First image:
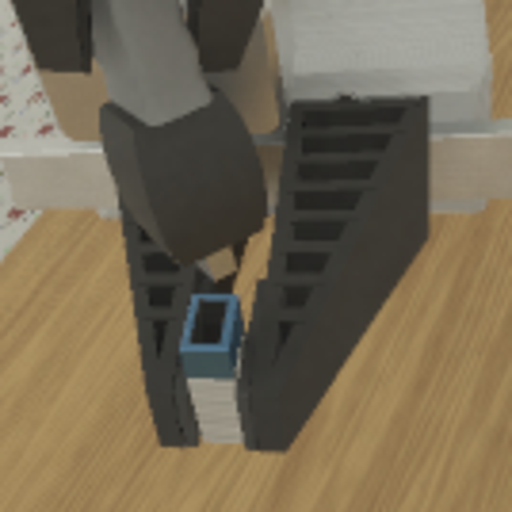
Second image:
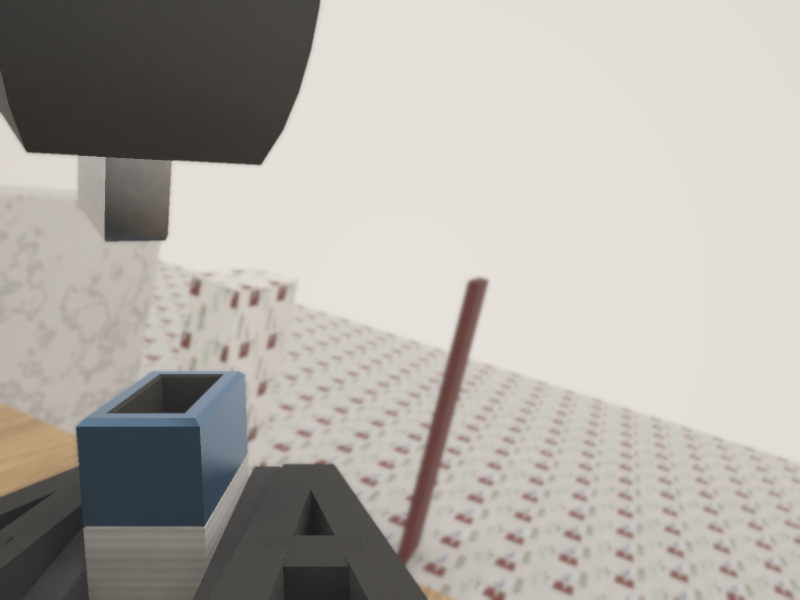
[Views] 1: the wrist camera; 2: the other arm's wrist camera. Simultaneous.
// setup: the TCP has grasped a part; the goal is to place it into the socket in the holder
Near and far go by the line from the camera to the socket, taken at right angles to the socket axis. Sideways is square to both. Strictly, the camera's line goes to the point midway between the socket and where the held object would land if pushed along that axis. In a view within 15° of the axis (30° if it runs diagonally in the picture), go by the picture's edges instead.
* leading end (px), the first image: (215, 266)
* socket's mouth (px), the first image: (209, 320)
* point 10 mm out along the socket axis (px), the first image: (198, 275)
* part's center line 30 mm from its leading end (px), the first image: (151, 79)
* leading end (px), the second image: (120, 223)
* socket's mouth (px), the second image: (171, 391)
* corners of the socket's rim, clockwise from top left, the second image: (111, 412), (161, 374), (220, 374), (182, 412)
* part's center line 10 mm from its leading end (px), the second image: (124, 68)
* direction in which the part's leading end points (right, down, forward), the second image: [-0.17, 0.92, 0.35]
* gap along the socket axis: 11.8 mm
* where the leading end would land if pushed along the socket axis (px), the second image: (131, 391)
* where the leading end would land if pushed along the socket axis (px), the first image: (226, 320)

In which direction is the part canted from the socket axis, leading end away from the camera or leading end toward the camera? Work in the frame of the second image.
away

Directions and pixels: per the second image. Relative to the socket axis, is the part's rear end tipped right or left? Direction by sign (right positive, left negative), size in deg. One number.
5

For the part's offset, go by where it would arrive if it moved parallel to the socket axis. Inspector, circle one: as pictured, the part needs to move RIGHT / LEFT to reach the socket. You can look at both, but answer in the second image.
Right

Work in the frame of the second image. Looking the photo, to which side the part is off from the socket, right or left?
Left

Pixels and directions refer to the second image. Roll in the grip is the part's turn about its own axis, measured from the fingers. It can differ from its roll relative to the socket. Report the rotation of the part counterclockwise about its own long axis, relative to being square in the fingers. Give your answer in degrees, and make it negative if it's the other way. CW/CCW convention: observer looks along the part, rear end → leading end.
19

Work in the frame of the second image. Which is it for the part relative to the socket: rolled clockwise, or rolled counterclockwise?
counterclockwise

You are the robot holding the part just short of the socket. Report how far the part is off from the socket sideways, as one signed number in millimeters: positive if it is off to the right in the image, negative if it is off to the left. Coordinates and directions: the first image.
+2.6 mm
